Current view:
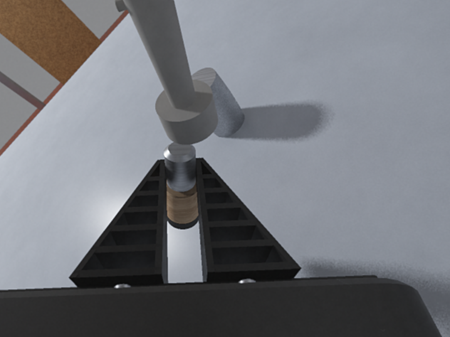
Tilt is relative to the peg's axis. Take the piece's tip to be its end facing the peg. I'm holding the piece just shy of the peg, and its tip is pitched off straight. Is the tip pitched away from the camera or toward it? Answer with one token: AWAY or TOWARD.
AWAY
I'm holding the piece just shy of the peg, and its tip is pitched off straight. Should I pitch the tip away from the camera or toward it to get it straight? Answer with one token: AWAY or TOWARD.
TOWARD
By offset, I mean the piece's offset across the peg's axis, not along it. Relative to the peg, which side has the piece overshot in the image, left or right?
Right
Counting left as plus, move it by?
5.0 mm
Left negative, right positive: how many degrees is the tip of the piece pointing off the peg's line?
13°
